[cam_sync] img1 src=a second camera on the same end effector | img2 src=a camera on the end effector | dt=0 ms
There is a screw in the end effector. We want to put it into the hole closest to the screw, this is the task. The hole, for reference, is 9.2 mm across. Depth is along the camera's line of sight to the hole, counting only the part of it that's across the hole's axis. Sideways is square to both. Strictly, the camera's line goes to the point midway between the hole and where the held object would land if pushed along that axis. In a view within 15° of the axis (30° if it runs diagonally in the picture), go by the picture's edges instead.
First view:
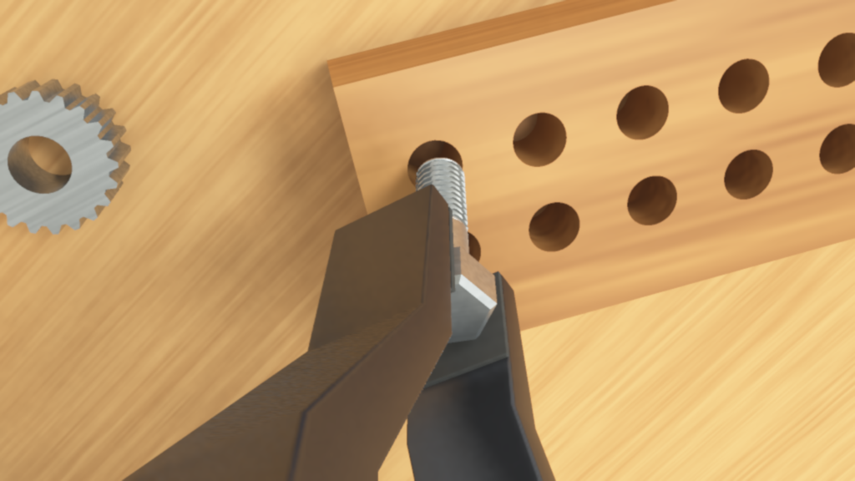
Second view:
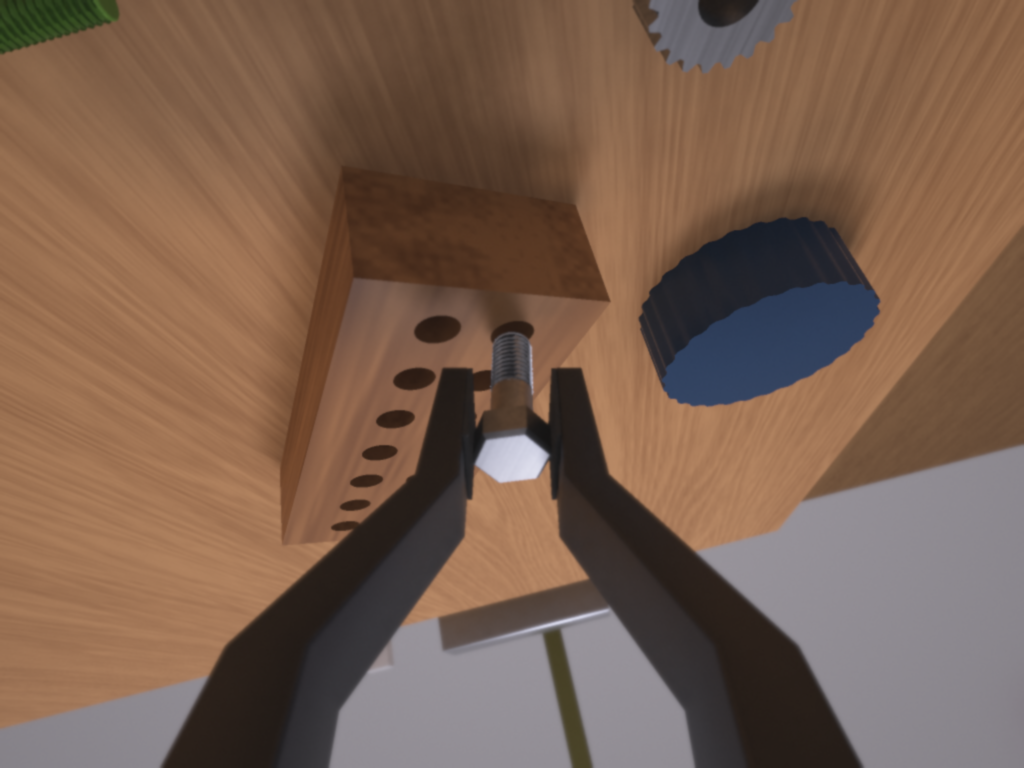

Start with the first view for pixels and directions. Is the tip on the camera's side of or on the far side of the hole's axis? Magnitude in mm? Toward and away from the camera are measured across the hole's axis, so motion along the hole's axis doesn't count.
Far side, 1 mm

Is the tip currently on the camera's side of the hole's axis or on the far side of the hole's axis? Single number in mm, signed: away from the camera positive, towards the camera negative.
1
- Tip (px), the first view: [440, 176]
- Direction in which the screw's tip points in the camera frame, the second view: [0.00, -0.67, 0.75]
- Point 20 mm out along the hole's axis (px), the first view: [459, 207]
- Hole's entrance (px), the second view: [512, 334]

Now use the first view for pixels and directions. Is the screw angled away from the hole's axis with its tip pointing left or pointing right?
Right

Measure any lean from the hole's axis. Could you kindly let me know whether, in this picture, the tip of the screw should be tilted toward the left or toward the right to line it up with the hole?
The tip should be tilted toward the left.
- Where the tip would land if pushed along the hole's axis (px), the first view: [437, 171]
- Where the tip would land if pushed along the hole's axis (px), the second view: [508, 334]
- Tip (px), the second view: [511, 346]
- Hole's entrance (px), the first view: [435, 167]

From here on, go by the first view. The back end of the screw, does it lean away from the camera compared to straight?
Yes
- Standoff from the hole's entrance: 3 mm
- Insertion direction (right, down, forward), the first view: [-0.16, -0.37, 0.92]
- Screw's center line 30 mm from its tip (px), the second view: [511, 458]
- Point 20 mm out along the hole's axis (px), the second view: [534, 420]

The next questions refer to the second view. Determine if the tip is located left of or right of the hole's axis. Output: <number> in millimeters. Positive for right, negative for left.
-1

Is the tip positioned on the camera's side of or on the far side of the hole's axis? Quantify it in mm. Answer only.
0 mm

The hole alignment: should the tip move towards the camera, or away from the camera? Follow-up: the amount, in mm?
0 mm
